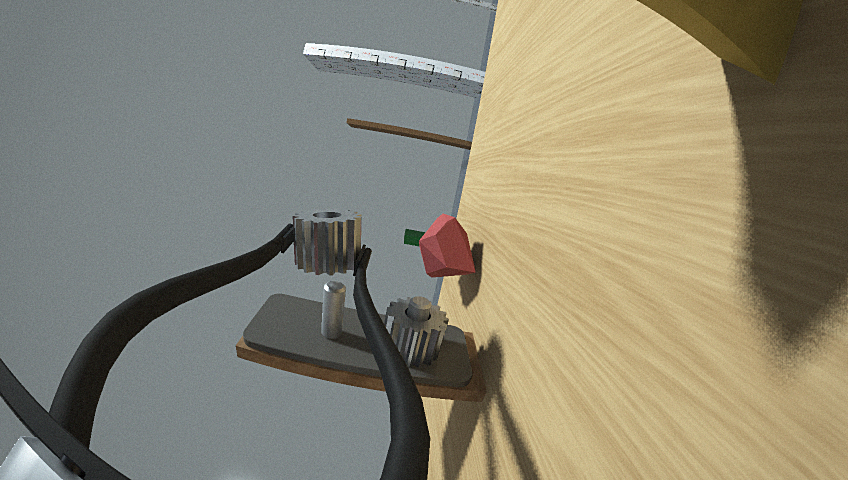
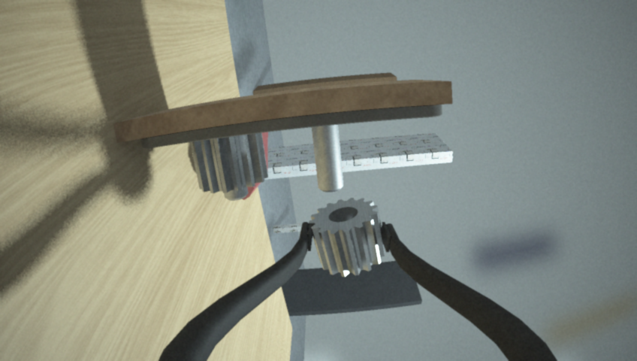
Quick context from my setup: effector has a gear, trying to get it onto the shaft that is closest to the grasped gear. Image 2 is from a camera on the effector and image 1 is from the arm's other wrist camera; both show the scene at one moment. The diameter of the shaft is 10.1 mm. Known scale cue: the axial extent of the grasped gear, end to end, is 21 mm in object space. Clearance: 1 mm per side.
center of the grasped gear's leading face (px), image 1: [328, 262]

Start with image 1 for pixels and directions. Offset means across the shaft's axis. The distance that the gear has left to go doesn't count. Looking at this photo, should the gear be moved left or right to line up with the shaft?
It should be moved right.

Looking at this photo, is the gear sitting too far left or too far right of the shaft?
It's sitting too far left.
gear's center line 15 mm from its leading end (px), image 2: [350, 244]
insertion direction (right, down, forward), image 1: [-0.20, 0.92, 0.34]
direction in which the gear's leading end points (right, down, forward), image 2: [-0.23, -0.90, -0.36]
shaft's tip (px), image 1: [335, 285]
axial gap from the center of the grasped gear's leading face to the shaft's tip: 10.9 mm
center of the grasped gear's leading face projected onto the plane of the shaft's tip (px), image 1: [326, 284]

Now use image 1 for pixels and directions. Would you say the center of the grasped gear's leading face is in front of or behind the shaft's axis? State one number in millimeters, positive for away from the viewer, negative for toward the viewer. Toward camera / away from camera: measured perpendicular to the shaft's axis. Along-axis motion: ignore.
-0.3

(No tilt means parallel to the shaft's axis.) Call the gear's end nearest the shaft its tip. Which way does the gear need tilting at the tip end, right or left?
Left
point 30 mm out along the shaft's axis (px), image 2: [337, 254]
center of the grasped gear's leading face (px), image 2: [343, 214]
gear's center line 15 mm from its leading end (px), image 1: [327, 228]

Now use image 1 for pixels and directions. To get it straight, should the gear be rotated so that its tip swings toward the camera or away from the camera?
Away from the camera
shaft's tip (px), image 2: [331, 188]
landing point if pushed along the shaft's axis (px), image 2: [340, 188]
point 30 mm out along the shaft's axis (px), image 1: [342, 221]
